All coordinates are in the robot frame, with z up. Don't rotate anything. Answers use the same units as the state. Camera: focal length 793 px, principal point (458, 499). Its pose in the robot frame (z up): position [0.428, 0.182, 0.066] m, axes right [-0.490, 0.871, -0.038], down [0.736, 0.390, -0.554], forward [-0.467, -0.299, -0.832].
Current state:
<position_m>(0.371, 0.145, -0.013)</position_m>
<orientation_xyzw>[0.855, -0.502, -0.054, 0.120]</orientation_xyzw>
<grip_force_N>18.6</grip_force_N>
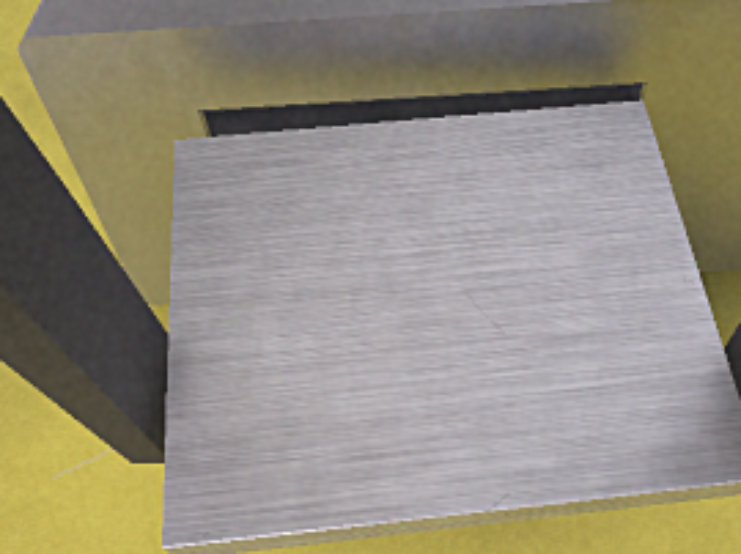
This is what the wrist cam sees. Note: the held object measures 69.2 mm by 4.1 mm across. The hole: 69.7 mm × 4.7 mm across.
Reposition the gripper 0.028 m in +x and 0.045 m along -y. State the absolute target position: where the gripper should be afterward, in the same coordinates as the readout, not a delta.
(0.399, 0.100, -0.013)
